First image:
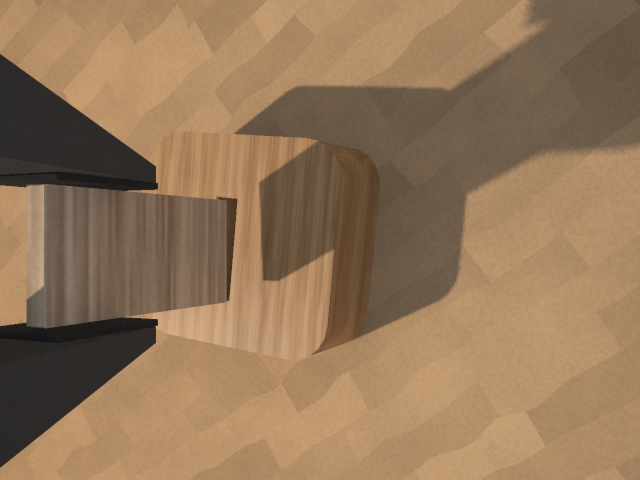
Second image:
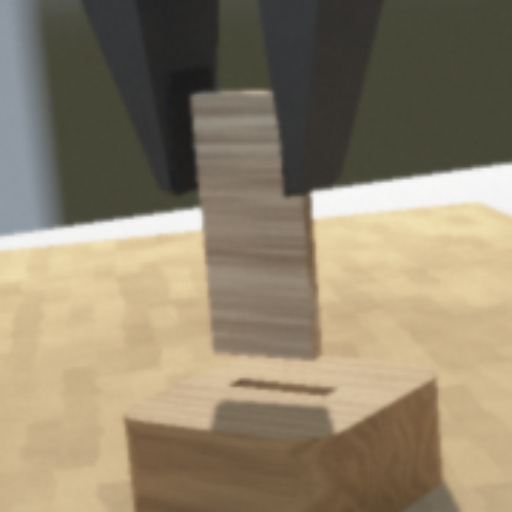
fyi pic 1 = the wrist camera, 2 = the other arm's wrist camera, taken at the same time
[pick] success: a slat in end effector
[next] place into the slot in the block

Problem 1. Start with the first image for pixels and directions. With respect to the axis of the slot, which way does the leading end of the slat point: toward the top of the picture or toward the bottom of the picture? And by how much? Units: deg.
1 degree down
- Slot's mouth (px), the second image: (281, 386)
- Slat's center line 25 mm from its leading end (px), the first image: (143, 253)
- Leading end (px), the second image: (267, 354)
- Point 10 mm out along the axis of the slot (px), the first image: (196, 250)
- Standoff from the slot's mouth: 7.7 mm

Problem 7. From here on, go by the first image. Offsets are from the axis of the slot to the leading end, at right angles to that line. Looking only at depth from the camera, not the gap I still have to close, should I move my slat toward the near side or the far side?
Toward the far side.

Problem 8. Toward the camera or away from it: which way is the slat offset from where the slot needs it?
Toward
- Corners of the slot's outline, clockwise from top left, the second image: (226, 385), (241, 378), (338, 388), (324, 396)

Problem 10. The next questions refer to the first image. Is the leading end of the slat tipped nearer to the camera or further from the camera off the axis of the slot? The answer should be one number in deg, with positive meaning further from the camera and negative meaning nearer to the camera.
1

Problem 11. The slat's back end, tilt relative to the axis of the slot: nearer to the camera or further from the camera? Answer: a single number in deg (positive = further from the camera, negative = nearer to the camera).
-1
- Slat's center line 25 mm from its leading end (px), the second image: (257, 227)
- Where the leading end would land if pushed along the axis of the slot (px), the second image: (270, 392)
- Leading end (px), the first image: (219, 251)
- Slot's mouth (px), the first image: (223, 248)
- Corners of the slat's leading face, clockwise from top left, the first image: (211, 200), (227, 200), (227, 302), (211, 301)

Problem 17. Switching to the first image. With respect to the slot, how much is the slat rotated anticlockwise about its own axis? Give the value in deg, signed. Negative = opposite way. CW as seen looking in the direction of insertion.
6

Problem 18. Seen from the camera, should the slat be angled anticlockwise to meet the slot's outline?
No
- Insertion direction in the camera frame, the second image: [0.08, 0.97, 0.22]
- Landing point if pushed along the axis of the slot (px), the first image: (238, 249)
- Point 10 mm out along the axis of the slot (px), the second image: (277, 337)

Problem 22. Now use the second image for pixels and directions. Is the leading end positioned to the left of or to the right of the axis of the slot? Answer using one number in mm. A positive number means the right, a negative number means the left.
-2.3

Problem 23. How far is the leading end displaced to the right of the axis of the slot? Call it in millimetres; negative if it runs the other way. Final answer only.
-2.3
